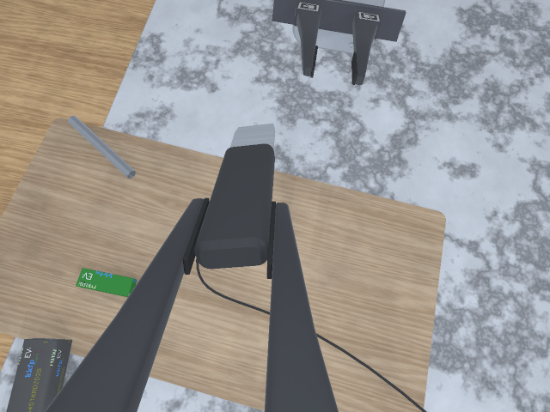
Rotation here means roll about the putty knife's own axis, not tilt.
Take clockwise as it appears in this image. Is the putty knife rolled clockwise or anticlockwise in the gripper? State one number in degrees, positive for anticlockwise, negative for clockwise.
10
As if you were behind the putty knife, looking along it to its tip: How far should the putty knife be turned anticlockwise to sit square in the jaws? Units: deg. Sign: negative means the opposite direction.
-10
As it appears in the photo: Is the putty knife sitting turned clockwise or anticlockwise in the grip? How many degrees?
10° anticlockwise
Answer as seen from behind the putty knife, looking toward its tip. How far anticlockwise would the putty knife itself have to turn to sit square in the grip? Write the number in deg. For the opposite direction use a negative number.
-10
